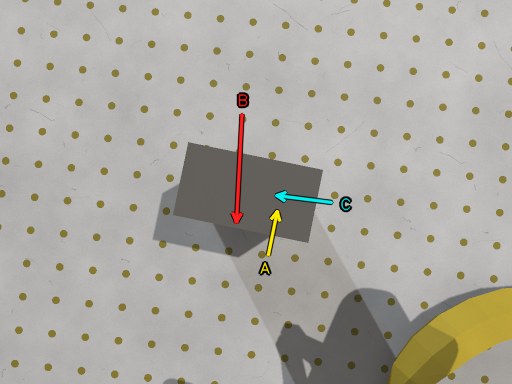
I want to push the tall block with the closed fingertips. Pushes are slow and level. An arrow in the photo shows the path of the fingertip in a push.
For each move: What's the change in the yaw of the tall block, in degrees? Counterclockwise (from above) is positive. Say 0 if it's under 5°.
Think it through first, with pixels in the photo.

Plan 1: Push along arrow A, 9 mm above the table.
Center of mass: (250, 193)
Path: (268, 254) to (277, 211)
Looking along the push, its line passes 19 mm right of the center of mass.
Pushing on the right turns it counterclockwise.
Answer: 24
